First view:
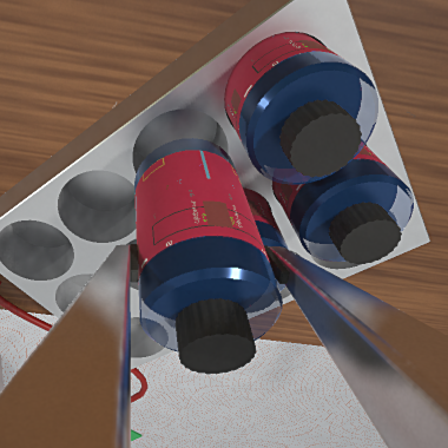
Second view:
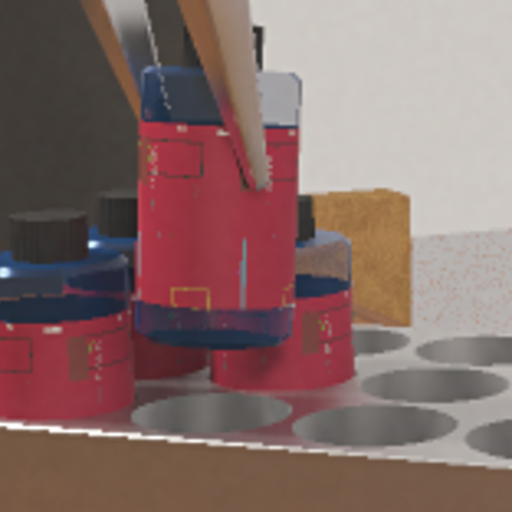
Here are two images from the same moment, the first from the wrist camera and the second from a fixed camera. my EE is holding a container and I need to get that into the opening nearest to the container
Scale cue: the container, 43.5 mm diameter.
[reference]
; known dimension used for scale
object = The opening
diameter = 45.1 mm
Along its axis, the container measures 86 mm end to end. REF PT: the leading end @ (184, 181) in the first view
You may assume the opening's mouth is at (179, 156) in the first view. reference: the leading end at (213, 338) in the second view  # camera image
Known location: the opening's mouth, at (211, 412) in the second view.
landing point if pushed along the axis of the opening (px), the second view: (216, 411)
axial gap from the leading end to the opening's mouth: 20.9 mm
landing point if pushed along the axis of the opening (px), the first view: (179, 159)
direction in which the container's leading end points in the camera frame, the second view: [-0.05, 0.99, 0.13]
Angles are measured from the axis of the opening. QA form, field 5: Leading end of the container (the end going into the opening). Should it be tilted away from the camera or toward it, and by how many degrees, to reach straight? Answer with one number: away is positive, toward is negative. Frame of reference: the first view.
5°
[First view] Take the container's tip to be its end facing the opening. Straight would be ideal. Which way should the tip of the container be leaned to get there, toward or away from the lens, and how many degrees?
Away from the lens, 5°
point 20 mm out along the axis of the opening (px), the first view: (184, 177)
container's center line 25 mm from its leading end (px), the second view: (216, 248)
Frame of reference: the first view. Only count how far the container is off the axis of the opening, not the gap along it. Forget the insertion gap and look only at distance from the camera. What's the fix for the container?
Move it toward the camera.
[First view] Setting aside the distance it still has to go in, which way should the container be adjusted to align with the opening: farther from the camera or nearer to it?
Nearer
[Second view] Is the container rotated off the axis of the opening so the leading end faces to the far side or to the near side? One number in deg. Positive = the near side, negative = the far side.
3
